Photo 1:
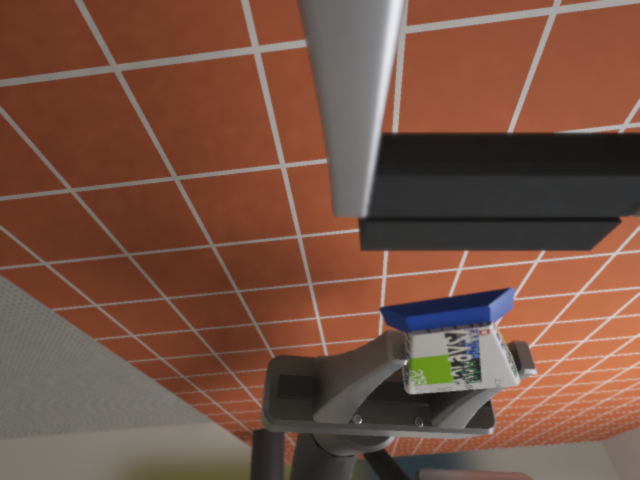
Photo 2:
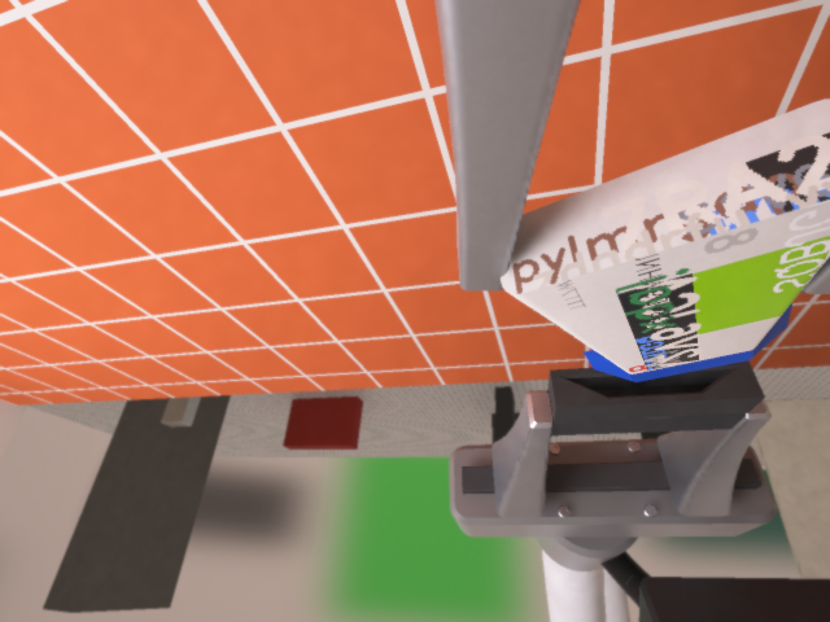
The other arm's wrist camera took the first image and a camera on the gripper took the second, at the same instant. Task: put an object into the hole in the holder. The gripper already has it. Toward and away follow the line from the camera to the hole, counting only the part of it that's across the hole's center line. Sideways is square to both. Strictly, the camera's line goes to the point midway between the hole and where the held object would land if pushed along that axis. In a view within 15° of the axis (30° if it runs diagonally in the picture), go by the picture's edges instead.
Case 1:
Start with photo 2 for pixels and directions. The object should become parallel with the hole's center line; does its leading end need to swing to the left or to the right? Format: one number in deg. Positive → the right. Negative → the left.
-13

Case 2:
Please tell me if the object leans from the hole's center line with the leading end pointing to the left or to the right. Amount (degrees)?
Right, 13 deg

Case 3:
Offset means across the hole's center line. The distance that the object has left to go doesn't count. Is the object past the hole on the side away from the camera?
No

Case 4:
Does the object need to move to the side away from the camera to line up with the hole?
Yes

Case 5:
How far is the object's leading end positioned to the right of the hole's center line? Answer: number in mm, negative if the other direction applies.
4.2

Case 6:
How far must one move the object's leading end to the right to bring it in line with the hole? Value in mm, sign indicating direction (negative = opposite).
-4.2

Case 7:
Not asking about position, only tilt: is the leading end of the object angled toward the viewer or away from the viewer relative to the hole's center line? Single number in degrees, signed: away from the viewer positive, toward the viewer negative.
16

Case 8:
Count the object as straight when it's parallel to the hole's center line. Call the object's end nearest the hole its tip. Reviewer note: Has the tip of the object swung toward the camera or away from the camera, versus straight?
The tip has swung 16° away from the camera.

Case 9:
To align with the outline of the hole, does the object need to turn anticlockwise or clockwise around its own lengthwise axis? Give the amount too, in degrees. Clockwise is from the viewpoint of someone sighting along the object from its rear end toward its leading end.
Clockwise, 1 deg
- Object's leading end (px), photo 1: (444, 304)
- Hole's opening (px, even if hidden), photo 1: (468, 230)
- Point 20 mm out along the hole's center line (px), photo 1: (443, 275)
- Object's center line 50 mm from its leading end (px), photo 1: (456, 368)
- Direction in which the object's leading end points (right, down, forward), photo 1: [-0.34, -0.61, -0.71]
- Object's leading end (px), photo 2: (686, 362)
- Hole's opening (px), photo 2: (651, 382)
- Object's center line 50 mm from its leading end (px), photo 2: (661, 228)
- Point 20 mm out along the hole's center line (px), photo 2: (671, 344)
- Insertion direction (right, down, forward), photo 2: [0.18, 0.57, 0.80]
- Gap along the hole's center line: 24.3 mm
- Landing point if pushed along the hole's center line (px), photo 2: (658, 407)
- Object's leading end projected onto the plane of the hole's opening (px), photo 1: (476, 255)

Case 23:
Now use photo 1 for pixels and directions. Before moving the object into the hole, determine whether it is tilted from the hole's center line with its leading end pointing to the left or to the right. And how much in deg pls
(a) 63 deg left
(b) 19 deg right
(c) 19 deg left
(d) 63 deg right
c
